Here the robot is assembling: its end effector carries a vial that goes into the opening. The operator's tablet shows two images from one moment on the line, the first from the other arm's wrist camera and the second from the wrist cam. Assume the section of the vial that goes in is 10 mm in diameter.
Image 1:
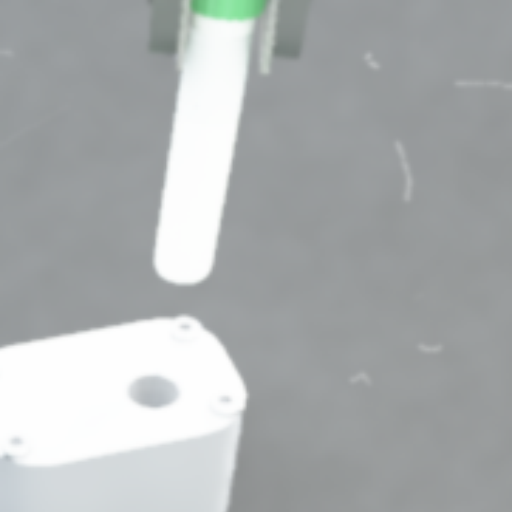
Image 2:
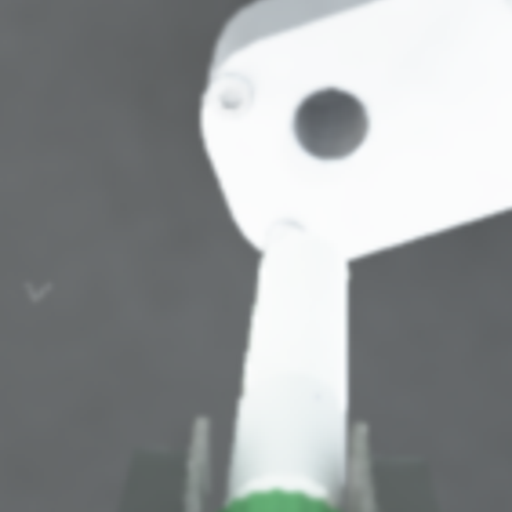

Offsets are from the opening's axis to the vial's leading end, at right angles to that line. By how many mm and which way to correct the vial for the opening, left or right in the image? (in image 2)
5 mm right
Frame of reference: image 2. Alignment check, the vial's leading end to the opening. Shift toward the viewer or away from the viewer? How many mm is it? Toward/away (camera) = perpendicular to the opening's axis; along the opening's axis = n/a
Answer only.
Toward, 11 mm
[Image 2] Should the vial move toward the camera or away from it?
toward
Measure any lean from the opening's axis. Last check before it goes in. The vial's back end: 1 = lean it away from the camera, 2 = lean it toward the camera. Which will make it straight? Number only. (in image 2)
2
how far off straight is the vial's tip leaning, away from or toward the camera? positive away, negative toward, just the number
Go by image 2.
-2.9°
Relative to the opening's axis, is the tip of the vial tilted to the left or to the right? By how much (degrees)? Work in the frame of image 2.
Right, 3.4°
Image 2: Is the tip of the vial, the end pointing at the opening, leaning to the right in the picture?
Yes
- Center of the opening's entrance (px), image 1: (153, 388)
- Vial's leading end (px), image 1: (181, 267)
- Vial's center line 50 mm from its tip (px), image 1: (225, 5)
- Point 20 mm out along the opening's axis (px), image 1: (160, 306)
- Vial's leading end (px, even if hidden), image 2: (304, 266)
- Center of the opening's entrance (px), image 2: (331, 127)
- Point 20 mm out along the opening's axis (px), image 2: (338, 177)
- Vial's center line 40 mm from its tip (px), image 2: (287, 472)
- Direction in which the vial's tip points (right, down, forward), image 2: [0.06, -0.39, 0.92]
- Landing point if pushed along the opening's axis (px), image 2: (302, 206)
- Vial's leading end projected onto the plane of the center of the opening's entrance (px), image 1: (173, 349)
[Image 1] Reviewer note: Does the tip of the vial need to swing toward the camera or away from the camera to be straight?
The tip needs to swing 3.4° away from the camera.
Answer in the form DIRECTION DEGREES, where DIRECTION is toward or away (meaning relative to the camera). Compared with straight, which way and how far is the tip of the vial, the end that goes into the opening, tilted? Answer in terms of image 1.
toward 3.4
